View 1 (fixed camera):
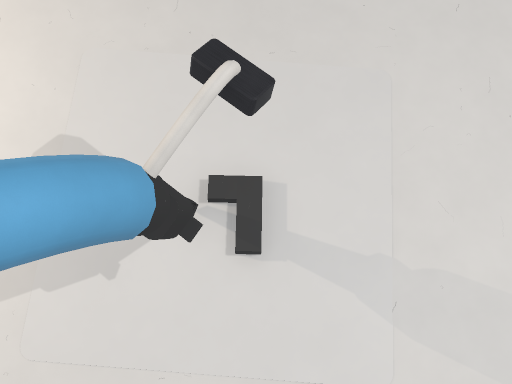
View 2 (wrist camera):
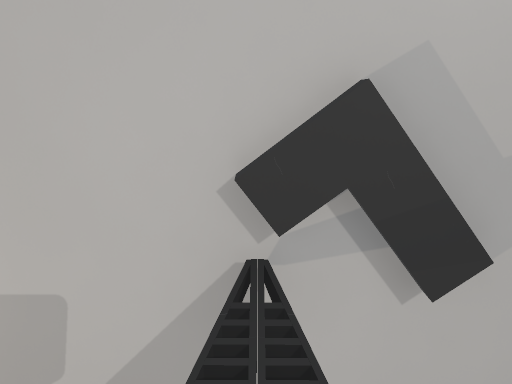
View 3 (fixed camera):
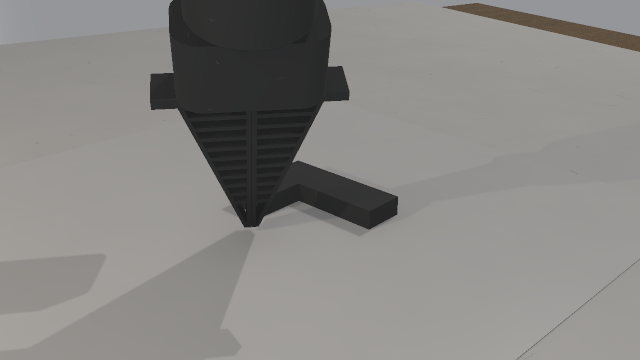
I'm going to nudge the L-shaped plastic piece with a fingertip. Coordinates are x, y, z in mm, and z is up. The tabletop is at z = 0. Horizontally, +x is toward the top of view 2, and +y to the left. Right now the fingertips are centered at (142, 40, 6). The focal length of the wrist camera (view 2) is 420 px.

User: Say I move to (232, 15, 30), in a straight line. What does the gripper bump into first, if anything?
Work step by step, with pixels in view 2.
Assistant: Path of the gripper's tip: (257, 268) to (346, 9)
Height above the table: 6 mm to 30 mm
After 13 mm, a finger hits the L-shaped plastic piece at (277, 233).
Answer: The L-shaped plastic piece

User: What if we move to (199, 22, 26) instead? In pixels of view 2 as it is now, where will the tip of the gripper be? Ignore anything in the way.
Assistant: (314, 123)

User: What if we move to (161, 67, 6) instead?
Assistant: (185, 222)
